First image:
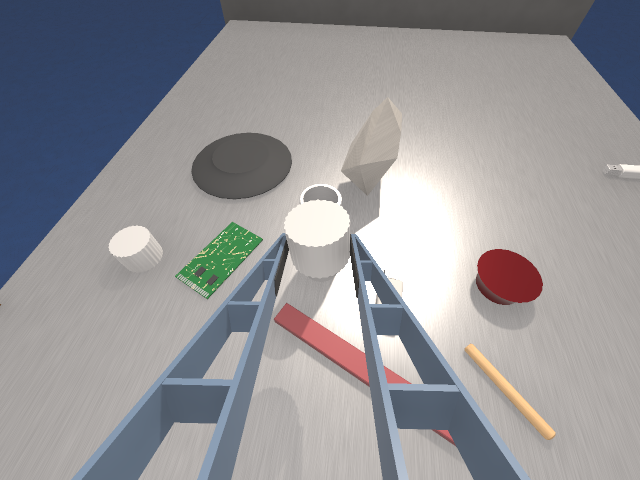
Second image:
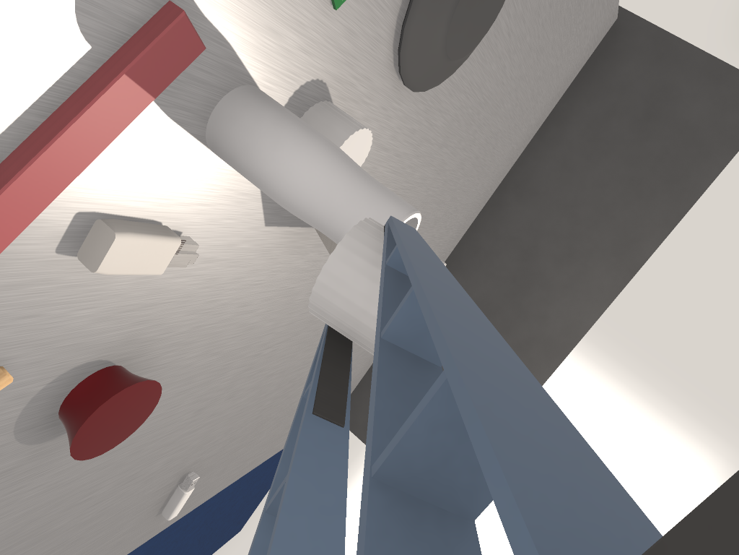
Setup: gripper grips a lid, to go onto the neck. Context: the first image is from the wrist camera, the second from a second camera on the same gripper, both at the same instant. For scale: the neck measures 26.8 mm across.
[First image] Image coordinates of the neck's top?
[320, 198]
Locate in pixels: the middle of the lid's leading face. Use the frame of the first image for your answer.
[320, 253]
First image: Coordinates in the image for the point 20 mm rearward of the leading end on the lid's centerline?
[317, 227]
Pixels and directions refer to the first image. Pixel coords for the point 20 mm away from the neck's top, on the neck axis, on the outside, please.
[320, 173]
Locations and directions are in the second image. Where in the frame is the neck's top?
[398, 243]
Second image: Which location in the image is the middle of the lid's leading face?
[342, 266]
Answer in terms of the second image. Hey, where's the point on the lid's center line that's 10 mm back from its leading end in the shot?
[371, 285]
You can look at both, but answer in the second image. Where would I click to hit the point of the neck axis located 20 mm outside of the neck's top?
[443, 277]
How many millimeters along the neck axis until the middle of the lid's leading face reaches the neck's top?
2 mm
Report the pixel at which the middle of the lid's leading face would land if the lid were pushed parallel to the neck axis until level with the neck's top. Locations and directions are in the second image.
[336, 262]
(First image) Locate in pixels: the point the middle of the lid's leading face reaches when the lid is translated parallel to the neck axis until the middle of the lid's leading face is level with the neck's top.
[320, 255]
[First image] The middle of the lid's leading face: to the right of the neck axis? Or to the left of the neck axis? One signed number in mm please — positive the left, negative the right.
0
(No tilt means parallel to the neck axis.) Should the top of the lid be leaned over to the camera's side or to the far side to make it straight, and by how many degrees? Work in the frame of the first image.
To the camera's side, 6 degrees.
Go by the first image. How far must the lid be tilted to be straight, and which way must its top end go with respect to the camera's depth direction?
6 degrees, top end toward the camera
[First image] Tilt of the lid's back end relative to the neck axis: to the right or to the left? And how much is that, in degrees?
Left, 4°
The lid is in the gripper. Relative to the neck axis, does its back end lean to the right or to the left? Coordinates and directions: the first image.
Left
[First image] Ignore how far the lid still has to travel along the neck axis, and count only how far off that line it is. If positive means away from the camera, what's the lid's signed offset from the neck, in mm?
-43 mm
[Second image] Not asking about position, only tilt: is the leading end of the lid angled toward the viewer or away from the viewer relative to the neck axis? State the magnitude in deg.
Toward, 4°
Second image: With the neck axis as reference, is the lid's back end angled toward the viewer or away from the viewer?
Away
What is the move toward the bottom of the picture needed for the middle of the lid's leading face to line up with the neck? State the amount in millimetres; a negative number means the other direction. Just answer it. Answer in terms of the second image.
-16
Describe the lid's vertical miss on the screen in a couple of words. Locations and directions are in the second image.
Too far down
